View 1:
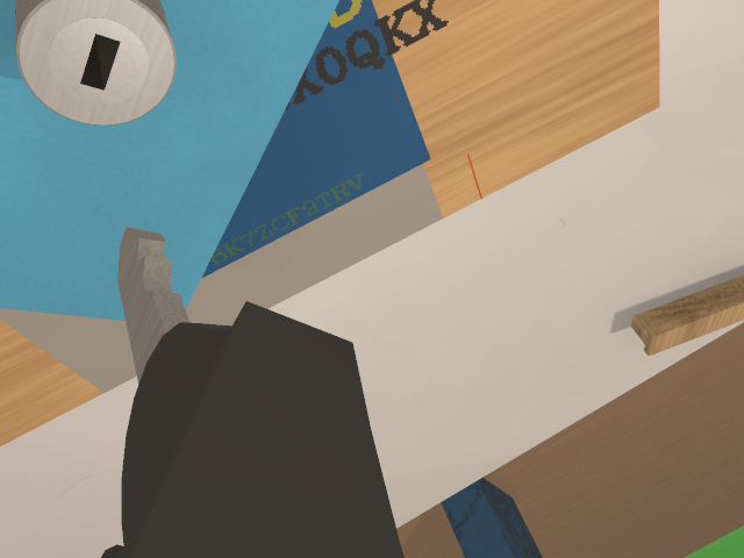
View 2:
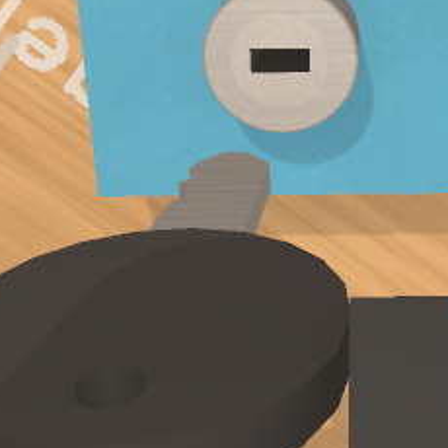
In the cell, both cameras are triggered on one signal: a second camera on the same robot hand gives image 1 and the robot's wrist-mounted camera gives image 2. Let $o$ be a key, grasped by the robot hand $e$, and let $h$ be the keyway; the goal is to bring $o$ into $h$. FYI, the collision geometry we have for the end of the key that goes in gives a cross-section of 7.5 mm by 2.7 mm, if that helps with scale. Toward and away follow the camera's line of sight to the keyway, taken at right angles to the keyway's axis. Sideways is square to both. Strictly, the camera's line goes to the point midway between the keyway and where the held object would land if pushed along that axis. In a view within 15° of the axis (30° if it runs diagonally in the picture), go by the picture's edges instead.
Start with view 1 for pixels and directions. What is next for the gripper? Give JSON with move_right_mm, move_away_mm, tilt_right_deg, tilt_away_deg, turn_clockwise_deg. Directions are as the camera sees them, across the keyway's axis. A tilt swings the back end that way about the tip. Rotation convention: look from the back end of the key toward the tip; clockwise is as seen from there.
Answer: {"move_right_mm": -0.7, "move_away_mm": 0.4, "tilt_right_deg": -2, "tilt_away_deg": 1, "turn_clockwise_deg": 0}
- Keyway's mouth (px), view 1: (100, 62)
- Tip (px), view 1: (135, 237)
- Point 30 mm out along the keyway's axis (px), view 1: (121, 190)
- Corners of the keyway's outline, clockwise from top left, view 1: (95, 33), (120, 41), (104, 90), (80, 83)
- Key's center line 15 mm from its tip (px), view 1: (160, 336)
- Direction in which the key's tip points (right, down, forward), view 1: [-0.37, -0.68, 0.64]
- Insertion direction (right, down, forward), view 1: [-0.33, -0.70, 0.64]
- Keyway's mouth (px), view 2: (280, 60)
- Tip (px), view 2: (235, 165)
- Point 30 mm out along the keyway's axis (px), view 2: (253, 137)
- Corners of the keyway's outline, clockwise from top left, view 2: (249, 48), (309, 48), (310, 72), (250, 72)
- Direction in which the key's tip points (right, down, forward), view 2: [0.03, -0.27, 0.96]
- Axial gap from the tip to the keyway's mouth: 38.9 mm
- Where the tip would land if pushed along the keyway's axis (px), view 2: (275, 57)
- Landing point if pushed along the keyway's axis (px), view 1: (104, 59)
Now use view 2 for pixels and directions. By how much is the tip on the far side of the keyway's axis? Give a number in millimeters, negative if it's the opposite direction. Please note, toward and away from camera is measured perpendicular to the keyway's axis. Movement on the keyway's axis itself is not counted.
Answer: -0.2
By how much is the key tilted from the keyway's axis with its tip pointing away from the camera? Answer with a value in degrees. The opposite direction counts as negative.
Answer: 1
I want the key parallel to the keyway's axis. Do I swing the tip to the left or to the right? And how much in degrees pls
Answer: 2° left
